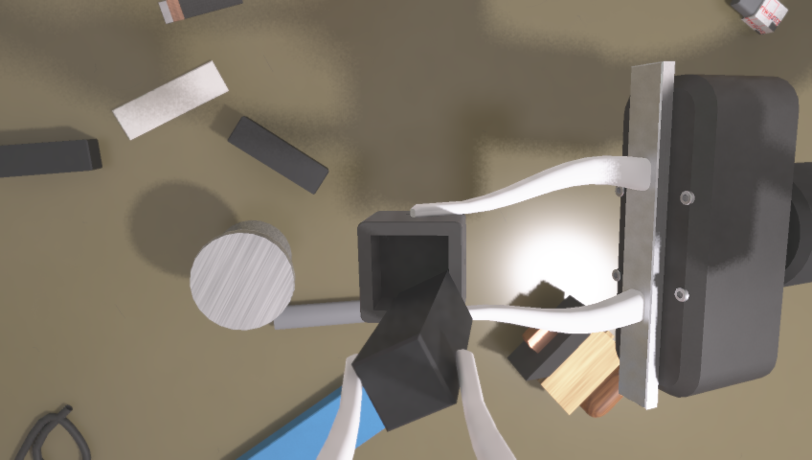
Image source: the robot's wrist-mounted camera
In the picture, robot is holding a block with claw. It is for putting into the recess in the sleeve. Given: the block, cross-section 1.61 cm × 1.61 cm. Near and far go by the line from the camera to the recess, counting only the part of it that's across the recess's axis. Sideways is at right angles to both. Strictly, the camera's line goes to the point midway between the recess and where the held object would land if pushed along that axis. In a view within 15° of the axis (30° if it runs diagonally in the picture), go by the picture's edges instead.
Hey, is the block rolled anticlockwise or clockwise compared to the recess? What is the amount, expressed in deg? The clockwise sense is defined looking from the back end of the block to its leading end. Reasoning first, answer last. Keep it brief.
Across its leading end, its midline runs from [424, 283] to [447, 326]
Matched to the recess, that would run from [435, 280] to [436, 328]
So it's rolled about 27° anticlockwise
Final answer: 27° anticlockwise
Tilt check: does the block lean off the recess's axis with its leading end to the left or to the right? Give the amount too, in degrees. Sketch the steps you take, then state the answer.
Leading end at [436, 305]
50 mm back along its center line: [406, 375]
If it were straight, that would be at [413, 375]
The difference has a component of 6.6 px to the left
At about 4.82 px/mm, that's 6.6 / 4.82 = 1.4 mm
Its back end leans asin(1.4 / 50) = 2° that way, so its leading end points to the right
Final answer: 2° right
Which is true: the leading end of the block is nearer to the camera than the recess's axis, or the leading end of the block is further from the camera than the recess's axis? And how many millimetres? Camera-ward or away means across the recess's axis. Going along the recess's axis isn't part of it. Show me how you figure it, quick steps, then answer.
Leading end at [436, 305], recess at [409, 273]
Gap along the axis ≈ 0.4 mm
Pushed straight in, it lands at [436, 304]
Its miss has a component of 17.6 px further from the camera
Scale that way ≈ 3.26 px/mm
Offset = 17.6 / 3.26 = 5.4 mm
Final answer: 5.4 mm further
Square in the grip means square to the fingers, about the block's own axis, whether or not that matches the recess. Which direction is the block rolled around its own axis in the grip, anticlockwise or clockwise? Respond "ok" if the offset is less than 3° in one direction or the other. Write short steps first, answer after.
Across its leading end, its midline runs from [424, 283] to [447, 326]
Square in the fingers, that would run from [435, 280] to [436, 328]
So it's rolled about 26° anticlockwise
Final answer: anticlockwise
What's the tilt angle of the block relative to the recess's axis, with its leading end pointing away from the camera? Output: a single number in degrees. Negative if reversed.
-1
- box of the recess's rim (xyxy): [370, 235, 449, 312]
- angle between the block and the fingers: 16°
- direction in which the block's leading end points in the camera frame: [0.18, -0.17, 0.97]
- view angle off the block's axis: 19°
